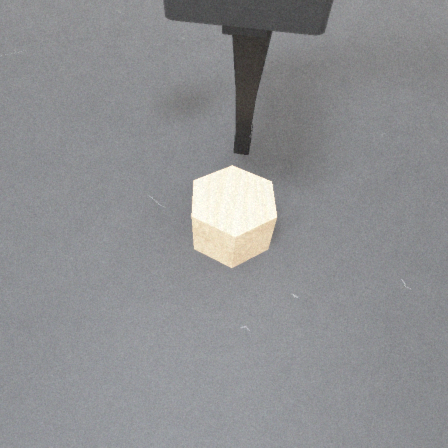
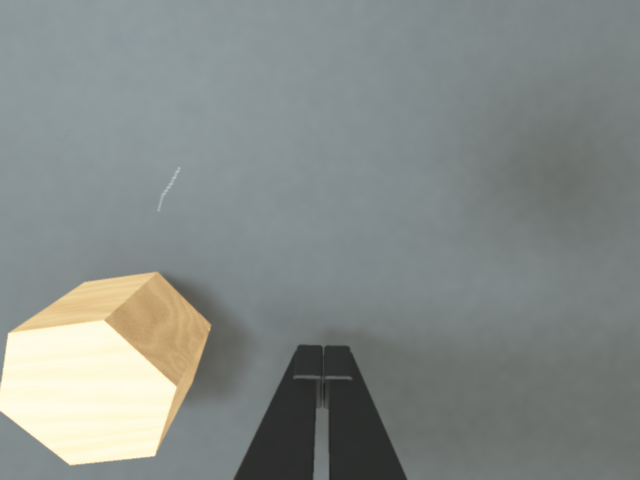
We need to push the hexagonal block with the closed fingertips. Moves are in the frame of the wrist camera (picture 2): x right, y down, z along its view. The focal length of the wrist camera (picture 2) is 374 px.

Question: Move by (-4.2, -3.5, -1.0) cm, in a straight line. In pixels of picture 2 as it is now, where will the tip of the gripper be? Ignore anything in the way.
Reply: (179, 252)

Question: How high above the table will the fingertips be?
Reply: 1.4 cm

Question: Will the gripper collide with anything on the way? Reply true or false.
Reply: false

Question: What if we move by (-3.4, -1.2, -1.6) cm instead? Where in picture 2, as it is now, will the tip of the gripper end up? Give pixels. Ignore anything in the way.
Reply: (200, 334)

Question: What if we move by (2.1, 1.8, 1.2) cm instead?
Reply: (381, 398)
